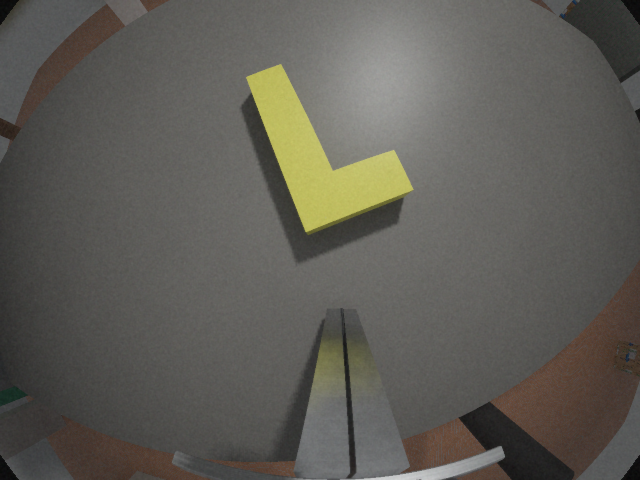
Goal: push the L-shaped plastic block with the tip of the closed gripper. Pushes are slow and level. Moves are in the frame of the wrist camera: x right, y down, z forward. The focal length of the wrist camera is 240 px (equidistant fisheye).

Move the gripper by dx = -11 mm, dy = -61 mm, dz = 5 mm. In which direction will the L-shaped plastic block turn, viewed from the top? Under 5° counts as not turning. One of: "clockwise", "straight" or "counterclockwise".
straight

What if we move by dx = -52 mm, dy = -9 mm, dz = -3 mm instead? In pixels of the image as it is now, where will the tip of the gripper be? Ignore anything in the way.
[245, 298]

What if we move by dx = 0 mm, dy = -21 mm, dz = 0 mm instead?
[341, 275]

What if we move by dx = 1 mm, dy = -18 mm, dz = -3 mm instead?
[343, 283]
